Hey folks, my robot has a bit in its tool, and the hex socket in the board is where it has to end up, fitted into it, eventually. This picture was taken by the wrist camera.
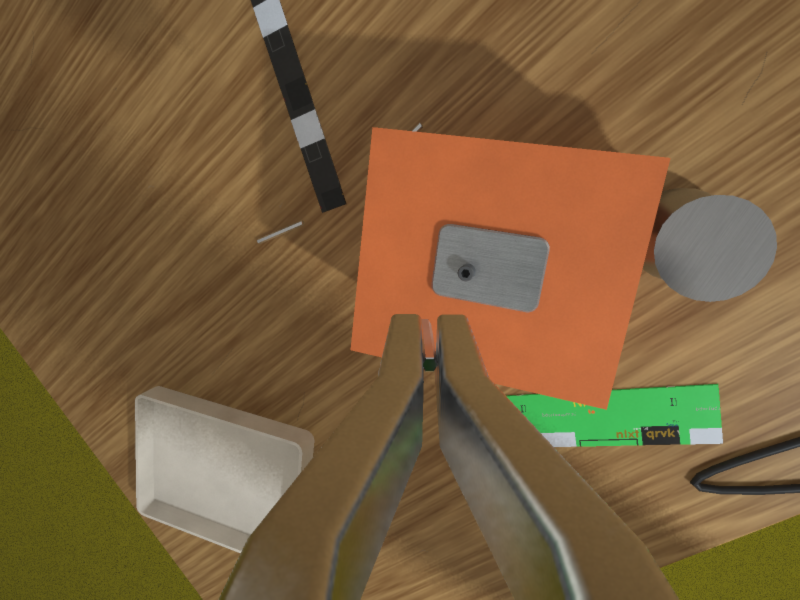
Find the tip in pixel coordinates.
[424, 324]
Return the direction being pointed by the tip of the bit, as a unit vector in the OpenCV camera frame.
[0.02, -0.19, 0.98]
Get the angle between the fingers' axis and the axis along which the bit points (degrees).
16
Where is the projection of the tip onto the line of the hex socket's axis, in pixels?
[427, 310]
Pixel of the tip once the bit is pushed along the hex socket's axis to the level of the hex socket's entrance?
[463, 283]
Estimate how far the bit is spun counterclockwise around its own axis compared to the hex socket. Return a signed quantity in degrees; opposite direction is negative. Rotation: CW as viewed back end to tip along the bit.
7
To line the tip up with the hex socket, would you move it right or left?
right
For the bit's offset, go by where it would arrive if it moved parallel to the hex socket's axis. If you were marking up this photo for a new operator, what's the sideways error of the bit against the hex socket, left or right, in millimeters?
Left, 1 mm
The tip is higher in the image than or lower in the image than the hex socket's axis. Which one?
lower
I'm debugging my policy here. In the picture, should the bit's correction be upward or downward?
Upward
